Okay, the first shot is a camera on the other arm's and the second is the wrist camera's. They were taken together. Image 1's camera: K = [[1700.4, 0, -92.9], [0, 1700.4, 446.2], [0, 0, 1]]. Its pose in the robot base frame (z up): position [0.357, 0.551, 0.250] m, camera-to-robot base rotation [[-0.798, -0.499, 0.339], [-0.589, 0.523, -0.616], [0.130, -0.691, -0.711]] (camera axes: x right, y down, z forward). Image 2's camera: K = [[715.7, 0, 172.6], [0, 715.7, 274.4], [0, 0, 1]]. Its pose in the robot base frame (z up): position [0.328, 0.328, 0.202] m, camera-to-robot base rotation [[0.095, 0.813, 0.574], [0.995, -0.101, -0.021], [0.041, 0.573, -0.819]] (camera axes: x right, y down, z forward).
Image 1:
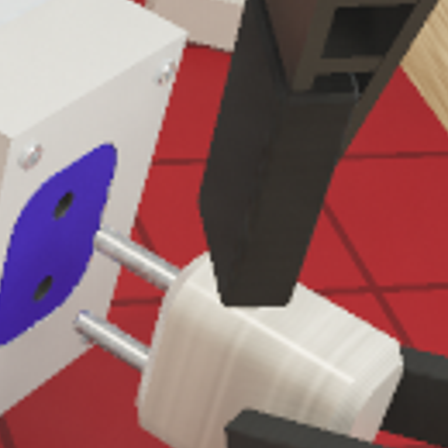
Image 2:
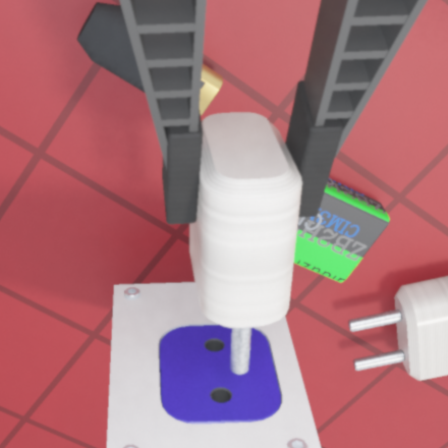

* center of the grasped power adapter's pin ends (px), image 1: (88, 278)
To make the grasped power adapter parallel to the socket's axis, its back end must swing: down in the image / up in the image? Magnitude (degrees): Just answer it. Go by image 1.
1° down
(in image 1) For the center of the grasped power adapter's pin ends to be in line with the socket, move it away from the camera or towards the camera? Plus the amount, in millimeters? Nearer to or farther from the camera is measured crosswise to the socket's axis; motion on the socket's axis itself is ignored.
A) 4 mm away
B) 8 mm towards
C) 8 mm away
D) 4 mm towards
A
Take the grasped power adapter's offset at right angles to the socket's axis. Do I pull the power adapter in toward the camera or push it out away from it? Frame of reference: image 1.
Push it out away from the camera, 4 mm.
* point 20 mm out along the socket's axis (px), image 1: (143, 306)
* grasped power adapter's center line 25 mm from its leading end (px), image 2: (237, 260)
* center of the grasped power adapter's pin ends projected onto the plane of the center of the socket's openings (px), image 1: (42, 249)
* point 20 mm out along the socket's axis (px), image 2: (219, 307)
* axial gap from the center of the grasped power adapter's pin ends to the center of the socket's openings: 10 mm
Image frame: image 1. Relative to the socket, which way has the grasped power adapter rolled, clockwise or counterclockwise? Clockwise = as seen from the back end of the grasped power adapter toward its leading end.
counterclockwise
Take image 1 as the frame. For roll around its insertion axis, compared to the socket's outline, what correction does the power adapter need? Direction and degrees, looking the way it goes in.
Clockwise 2°
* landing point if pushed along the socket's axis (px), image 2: (231, 372)
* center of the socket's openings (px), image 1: (53, 248)
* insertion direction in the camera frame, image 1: [-0.74, -0.54, 0.39]
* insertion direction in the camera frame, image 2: [0.01, 0.82, 0.57]
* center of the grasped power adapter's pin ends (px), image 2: (233, 342)
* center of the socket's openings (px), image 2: (217, 369)
